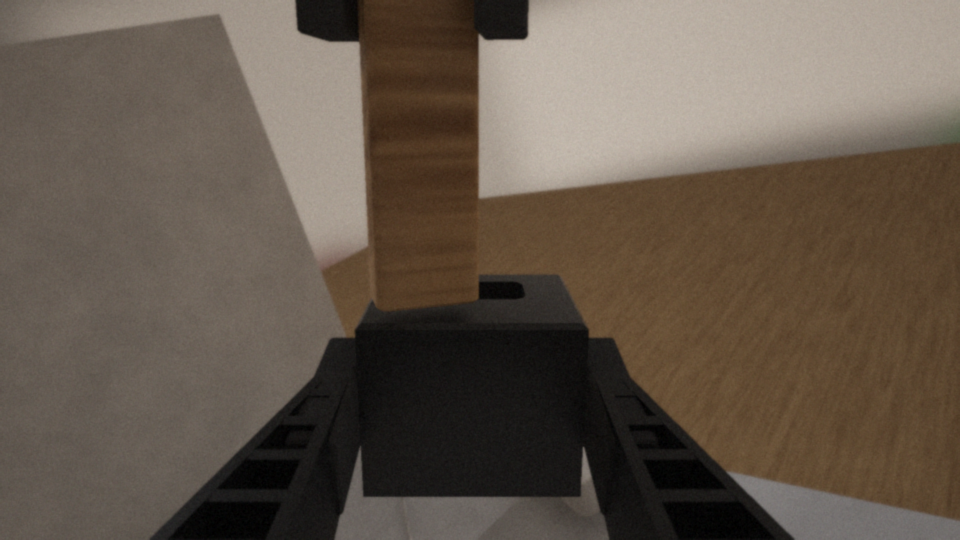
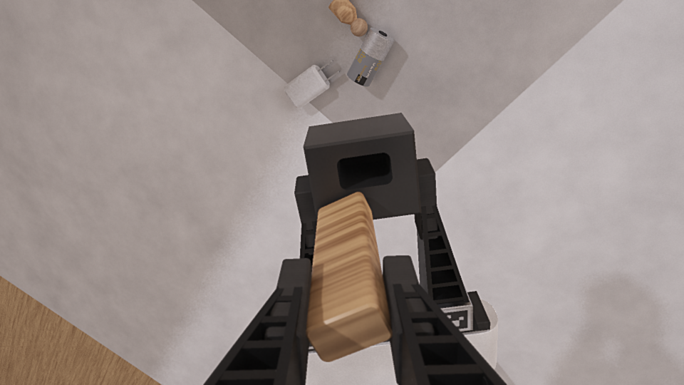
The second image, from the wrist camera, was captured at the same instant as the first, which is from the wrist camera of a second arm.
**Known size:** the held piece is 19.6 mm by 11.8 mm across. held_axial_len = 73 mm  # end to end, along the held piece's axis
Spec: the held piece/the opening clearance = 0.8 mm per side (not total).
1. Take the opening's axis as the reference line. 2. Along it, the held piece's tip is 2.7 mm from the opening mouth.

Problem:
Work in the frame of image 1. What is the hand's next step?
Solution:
Twist the held piece 17.3° clockwise, as seen from its rear end. Shift the held piece 11 mm right and 14 mm away from the camera. Then push it straight in.
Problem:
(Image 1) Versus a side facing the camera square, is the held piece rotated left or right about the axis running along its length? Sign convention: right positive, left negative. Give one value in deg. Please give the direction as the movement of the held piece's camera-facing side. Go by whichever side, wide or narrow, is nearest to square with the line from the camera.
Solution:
12.6
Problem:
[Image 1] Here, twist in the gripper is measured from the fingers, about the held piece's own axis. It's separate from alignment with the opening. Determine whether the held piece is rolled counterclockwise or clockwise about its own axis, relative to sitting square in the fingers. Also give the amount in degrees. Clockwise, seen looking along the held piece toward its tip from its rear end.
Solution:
Counterclockwise, 23.8°
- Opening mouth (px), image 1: (475, 289)
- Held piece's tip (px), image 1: (423, 299)
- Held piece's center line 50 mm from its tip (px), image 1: (418, 24)
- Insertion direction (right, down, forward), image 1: [0.00, 0.97, 0.25]
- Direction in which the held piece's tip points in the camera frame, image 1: [0.00, 0.97, 0.25]
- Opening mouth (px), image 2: (364, 171)
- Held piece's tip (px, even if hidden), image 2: (344, 211)
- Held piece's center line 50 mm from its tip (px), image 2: (347, 281)
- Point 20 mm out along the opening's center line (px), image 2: (368, 189)
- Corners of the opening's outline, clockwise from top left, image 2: (335, 159), (389, 151), (393, 183), (340, 190)
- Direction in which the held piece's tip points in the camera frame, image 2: [0.01, -0.35, 0.94]
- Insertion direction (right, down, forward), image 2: [0.01, -0.35, 0.94]
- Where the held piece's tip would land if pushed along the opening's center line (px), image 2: (344, 209)
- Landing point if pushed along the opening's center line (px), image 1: (424, 312)
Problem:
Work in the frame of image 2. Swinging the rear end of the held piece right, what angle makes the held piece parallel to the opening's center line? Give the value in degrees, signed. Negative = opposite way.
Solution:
0.0
